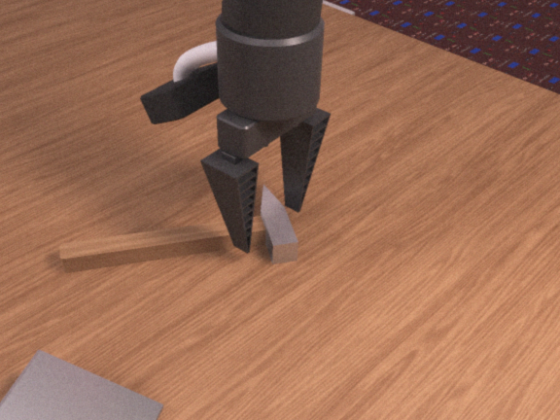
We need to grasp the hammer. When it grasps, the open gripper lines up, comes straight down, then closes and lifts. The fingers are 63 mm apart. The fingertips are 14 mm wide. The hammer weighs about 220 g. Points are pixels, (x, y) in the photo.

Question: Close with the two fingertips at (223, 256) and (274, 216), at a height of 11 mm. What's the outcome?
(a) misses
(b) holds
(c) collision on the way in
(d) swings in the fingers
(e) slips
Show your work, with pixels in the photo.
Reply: Way in: a finger hits the hammer at (269, 203).
Answer: c
